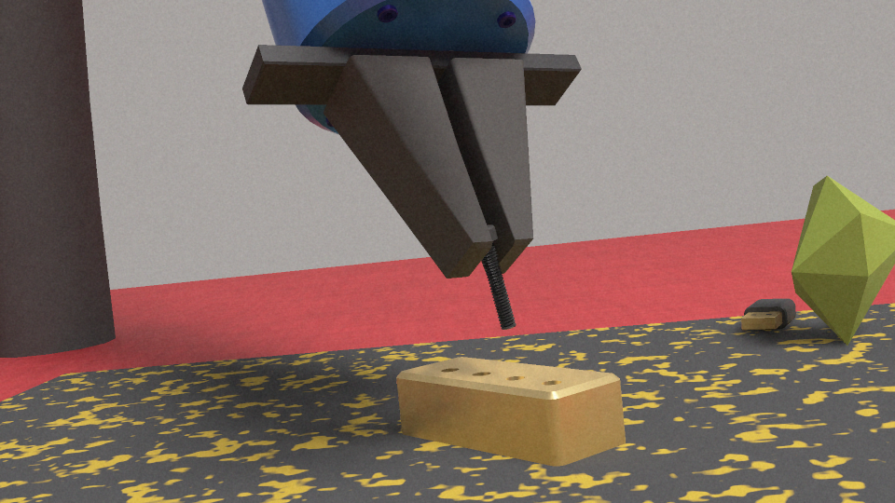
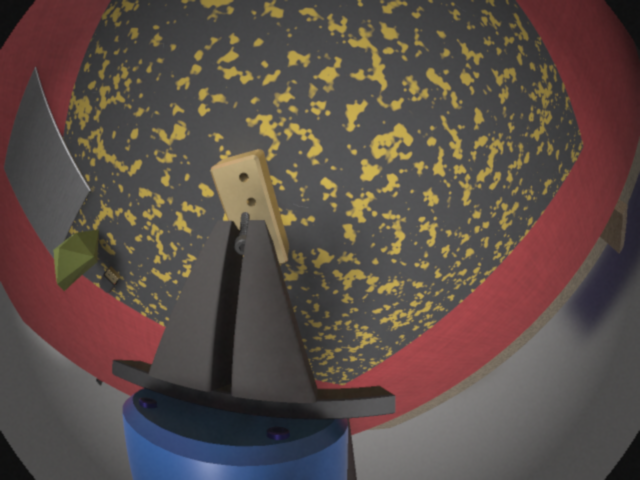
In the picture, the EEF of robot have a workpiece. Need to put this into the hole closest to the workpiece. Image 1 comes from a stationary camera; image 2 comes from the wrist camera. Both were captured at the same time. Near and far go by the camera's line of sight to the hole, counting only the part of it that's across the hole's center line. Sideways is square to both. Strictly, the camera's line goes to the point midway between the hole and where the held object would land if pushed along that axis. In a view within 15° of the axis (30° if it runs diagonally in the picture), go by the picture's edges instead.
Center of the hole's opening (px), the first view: [515, 378]
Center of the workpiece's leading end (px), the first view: [508, 327]
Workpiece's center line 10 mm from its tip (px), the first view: [498, 288]
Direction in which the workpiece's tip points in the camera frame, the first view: [0.26, 0.95, 0.17]
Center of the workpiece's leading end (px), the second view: [245, 215]
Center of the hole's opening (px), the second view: [251, 202]
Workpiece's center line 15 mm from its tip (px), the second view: [244, 232]
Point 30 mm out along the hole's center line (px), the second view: [235, 234]
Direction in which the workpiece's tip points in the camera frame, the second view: [-0.26, -0.51, 0.82]
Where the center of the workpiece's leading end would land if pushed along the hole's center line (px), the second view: [251, 204]
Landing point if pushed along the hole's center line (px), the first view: [513, 377]

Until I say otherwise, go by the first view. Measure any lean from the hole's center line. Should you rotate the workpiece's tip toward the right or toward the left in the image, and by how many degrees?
Toward the left, 9°

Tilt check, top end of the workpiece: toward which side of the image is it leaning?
Left
